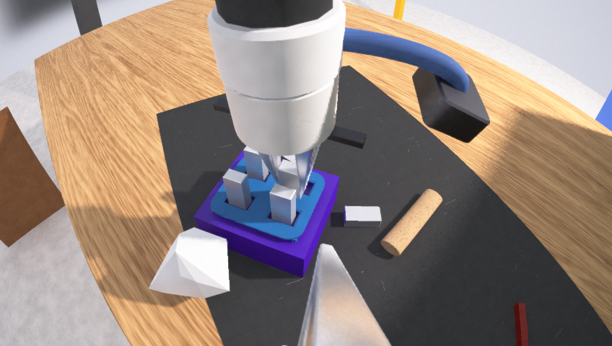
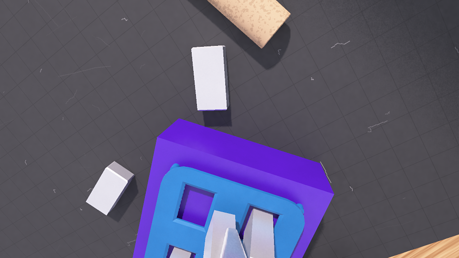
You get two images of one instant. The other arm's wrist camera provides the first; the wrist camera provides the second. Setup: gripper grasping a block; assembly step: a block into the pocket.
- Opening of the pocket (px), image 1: (299, 185)
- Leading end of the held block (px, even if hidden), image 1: (292, 192)
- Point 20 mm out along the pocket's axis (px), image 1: (299, 171)
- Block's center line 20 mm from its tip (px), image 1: (291, 180)
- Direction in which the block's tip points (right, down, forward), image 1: [0.01, 0.58, 0.81]
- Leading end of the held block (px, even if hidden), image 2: (220, 225)
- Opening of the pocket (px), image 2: (194, 207)
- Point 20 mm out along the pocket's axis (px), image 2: (184, 229)
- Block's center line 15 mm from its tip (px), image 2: (219, 245)
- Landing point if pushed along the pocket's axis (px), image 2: (222, 216)
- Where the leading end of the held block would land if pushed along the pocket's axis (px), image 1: (292, 197)

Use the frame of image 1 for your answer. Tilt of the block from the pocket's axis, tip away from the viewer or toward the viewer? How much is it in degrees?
8° away

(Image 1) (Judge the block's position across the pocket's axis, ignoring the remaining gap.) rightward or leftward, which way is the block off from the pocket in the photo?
leftward

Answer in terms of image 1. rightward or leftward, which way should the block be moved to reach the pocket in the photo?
rightward

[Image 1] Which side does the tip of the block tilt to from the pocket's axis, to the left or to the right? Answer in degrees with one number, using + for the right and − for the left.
+3

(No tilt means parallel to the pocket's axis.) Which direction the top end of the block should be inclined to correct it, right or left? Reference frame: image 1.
It should be inclined to the right.

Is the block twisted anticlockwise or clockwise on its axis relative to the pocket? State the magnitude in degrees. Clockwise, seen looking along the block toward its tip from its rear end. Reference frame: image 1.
0°

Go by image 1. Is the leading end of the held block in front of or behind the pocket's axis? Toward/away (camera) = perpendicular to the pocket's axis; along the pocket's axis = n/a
In front

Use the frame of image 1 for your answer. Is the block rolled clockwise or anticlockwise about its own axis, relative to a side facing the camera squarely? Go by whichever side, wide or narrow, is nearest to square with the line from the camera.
Clockwise

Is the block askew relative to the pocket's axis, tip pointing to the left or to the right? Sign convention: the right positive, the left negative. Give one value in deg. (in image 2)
-8

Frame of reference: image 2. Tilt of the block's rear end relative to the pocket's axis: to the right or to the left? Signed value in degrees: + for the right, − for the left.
+8

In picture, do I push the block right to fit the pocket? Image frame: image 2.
No
